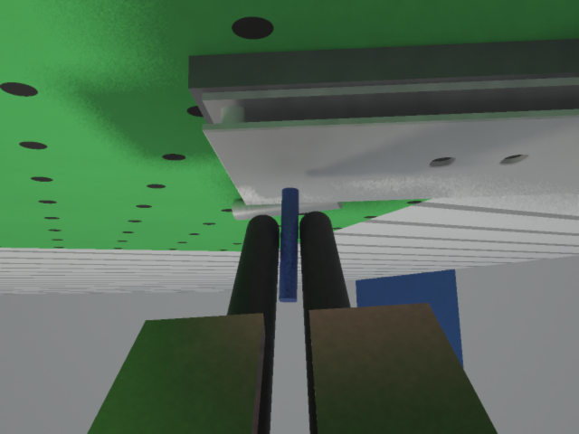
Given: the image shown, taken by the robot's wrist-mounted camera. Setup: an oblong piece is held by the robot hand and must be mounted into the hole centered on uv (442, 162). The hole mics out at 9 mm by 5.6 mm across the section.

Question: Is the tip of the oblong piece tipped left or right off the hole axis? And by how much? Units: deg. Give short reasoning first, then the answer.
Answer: Tip at [290, 192]
20 mm back along its center line: [288, 266]
If it were straight, that would be at [292, 267]
The difference has a component of 2.5 px left
At about 3.83 px/mm, that's 2.5 / 3.83 = 0.7 mm
Its rear end leans asin(0.7 / 20) = 2° that way, so its tip points right
=> 2° right

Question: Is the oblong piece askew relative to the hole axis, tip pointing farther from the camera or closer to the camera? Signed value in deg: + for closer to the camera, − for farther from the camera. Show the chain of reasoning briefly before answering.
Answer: Tip at [290, 192]
20 mm back along its center line: [288, 266]
If it were straight, that would be at [292, 267]
The difference has a component of 1.7 px closer to the camera
At about 0.67 px/mm, that's 1.7 / 0.67 = 2.5 mm
Its rear end leans asin(2.5 / 20) = 7° that way, so its tip points farther from the camera
=> -7

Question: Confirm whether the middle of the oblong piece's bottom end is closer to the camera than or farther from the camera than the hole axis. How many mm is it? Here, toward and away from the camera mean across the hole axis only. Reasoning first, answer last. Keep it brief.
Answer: Tip at [290, 192], hole at [442, 162]
Gap along the axis ≈ 5.0 mm
Pushed straight in, it lands at [290, 174]
Its miss has a component of 1.2 px farther from the camera
Scale that way ≈ 1.0 px/mm
Offset = 1.2 / 1.0 = 1.2 mm
=> 1.2 mm farther
